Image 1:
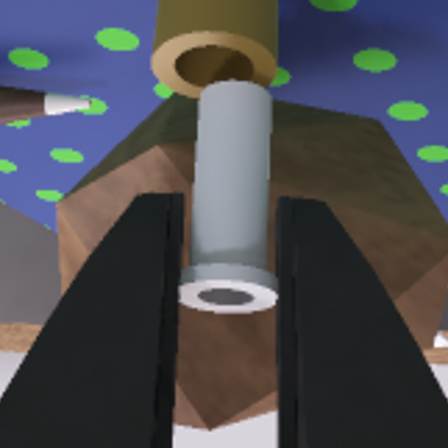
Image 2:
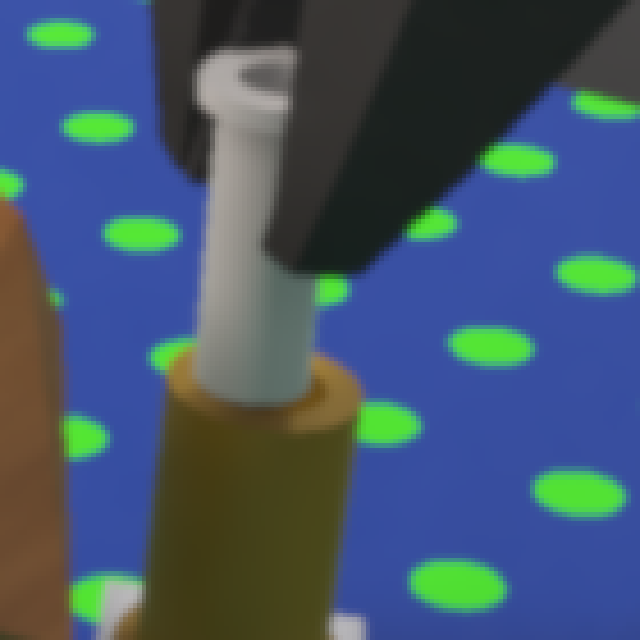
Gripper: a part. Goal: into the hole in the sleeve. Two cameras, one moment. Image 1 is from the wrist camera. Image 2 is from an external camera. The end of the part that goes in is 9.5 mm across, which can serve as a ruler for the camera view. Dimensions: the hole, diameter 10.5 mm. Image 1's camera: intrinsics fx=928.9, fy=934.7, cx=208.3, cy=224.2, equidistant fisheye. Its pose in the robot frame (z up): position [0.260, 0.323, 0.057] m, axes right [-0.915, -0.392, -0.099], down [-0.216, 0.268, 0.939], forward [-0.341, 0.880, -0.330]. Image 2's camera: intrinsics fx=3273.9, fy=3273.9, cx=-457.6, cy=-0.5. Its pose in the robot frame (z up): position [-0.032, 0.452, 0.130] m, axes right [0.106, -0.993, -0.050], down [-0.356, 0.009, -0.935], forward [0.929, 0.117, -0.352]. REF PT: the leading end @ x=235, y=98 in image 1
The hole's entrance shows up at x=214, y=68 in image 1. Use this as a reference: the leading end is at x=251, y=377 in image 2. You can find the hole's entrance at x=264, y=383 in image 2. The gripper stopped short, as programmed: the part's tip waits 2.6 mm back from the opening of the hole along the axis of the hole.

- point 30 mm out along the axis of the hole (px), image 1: x=200, y=285
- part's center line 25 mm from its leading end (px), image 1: x=226, y=278
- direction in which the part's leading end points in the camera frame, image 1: [0.05, -0.93, 0.37]
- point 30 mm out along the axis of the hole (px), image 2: x=305, y=59
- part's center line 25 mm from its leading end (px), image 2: x=278, y=105
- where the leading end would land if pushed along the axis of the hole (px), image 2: x=247, y=404
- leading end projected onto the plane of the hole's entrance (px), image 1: x=236, y=82
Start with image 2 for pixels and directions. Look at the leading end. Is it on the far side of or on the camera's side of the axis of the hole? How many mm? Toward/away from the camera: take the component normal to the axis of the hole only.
camera's side, 4.3 mm
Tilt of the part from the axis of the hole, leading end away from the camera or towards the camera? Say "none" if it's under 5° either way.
none
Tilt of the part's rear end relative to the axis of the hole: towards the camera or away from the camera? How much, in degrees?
towards, 1°
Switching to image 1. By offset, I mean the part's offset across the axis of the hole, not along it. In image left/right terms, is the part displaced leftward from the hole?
No
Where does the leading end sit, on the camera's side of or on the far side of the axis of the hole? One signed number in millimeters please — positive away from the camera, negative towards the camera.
3.2
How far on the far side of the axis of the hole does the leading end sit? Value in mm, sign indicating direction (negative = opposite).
3.2
